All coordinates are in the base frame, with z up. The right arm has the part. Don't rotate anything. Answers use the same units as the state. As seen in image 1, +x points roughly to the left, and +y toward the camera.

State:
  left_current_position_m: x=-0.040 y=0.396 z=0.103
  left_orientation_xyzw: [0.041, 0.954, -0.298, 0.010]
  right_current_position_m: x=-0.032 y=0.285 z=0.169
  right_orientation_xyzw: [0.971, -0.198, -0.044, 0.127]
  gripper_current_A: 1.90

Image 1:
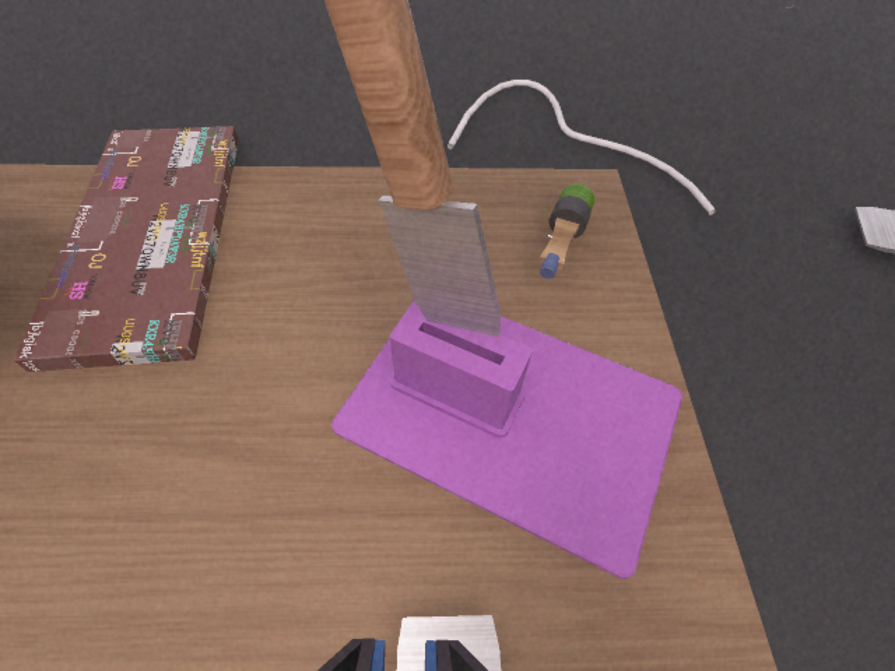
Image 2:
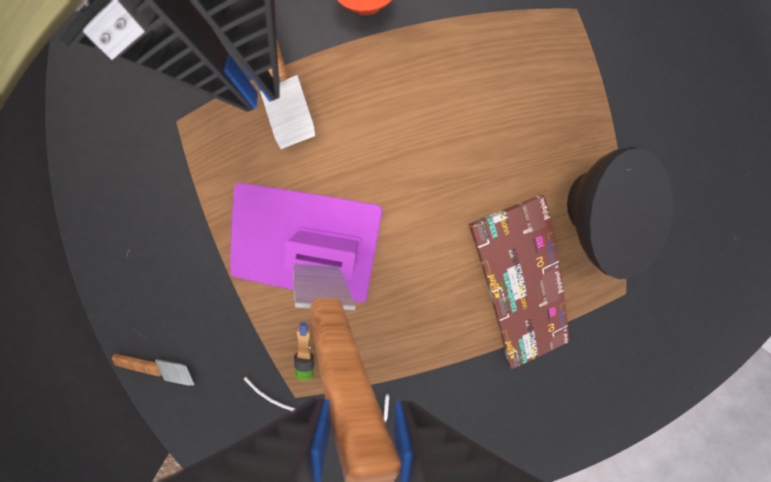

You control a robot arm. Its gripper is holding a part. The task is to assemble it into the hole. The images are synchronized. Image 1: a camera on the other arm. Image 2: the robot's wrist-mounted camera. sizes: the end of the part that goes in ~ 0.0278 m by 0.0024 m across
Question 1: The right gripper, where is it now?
x=-0.032 y=0.285 z=0.169

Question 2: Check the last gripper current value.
1.90 A

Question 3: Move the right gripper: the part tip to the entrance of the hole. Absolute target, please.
x=-0.032 y=0.286 z=0.161

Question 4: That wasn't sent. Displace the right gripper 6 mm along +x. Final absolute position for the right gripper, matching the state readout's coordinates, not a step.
x=-0.026 y=0.285 z=0.169
